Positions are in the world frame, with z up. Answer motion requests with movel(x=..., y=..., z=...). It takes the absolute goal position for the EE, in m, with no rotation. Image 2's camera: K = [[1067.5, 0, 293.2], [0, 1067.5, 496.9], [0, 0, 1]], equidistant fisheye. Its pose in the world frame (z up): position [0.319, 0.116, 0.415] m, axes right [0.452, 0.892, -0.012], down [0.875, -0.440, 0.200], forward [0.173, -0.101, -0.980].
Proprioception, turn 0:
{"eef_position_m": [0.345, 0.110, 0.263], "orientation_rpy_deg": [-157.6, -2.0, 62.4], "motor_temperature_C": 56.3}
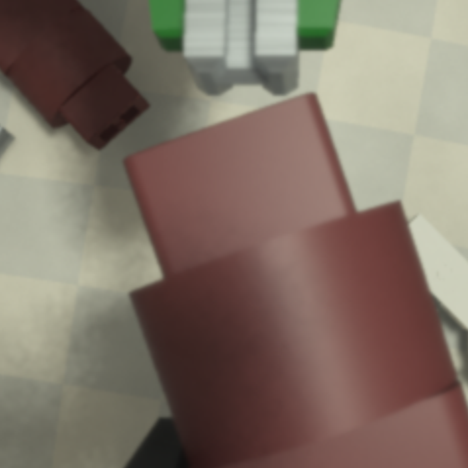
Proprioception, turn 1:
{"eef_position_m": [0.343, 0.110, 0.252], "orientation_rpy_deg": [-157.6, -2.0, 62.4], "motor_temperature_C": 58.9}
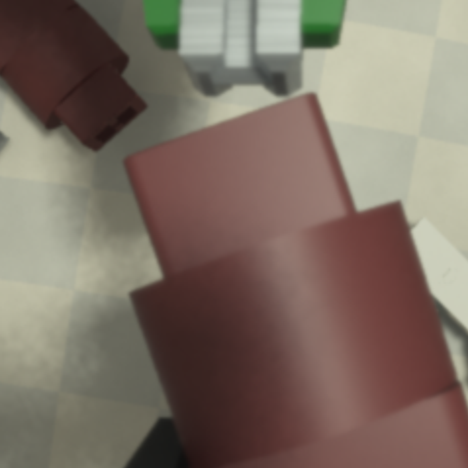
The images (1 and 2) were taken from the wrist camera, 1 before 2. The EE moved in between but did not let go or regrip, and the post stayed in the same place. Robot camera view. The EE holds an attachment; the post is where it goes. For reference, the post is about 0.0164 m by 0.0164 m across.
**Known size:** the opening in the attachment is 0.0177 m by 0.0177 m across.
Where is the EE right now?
[0.343, 0.110, 0.252]
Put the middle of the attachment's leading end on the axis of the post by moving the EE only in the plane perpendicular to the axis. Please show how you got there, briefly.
Now at [0.343, 0.110, 0.252]
Move by [0.001, 0.002, 0.001]
x: 0.343 + 0.001 = 0.344
y: 0.110 + 0.002 = 0.112
z: 0.252 + 0.001 = 0.253
=> movel(x=0.344, y=0.112, z=0.253)
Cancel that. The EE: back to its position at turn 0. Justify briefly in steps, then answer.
Now at [0.343, 0.110, 0.252]
Move by [0.002, 0.000, 0.011]
x: 0.343 + 0.002 = 0.345
y: 0.110 + 0.000 = 0.110
z: 0.252 + 0.011 = 0.263
=> movel(x=0.345, y=0.110, z=0.263)
